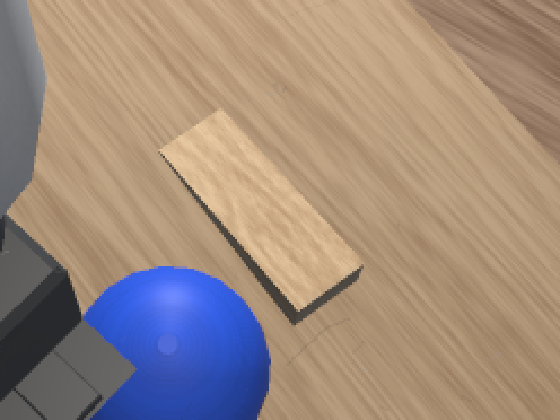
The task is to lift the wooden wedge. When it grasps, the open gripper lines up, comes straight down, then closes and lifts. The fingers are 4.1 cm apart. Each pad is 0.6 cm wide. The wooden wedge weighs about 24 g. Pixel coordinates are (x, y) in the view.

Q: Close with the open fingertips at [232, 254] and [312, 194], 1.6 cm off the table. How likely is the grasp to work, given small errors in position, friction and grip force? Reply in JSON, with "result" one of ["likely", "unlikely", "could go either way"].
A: {"result": "could go either way"}
